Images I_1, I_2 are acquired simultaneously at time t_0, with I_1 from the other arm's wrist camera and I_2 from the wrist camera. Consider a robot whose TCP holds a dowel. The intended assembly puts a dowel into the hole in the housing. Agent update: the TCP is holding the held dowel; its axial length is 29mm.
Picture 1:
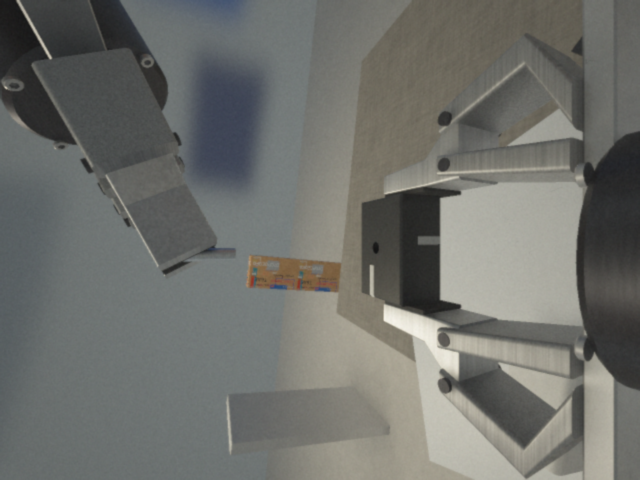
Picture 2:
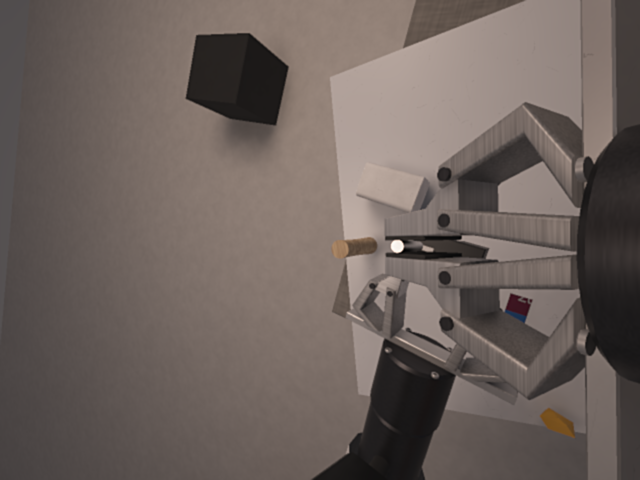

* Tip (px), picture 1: [235, 254]
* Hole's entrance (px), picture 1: [375, 247]
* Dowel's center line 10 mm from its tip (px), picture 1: [208, 254]
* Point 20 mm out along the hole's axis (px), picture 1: [333, 248]
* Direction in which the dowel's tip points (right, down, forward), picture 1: [0.95, 0.00, 0.32]
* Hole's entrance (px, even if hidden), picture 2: [443, 259]
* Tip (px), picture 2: [417, 246]
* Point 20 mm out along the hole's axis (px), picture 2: [435, 261]
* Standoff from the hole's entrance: 58 mm
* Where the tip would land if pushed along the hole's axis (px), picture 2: [445, 243]
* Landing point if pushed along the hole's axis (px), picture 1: [364, 251]
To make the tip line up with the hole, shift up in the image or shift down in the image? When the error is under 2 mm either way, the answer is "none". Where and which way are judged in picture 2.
Down
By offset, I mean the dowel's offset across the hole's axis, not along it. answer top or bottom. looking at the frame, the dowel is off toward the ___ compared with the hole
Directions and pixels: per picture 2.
top
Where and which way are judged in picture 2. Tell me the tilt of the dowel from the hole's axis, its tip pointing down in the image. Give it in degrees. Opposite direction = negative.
2
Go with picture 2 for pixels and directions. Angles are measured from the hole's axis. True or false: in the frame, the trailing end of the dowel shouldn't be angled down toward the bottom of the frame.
False
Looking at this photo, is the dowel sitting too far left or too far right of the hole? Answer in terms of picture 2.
It's sitting too far right.
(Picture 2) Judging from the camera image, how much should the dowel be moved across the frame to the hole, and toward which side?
1 mm toward the left
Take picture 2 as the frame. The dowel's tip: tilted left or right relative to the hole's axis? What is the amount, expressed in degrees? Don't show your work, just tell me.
Left, 1°
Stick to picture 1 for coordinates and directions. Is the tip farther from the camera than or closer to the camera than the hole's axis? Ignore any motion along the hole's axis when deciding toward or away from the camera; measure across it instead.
Farther
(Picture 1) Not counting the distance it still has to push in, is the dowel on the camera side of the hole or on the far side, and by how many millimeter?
On the far side, 10 mm.
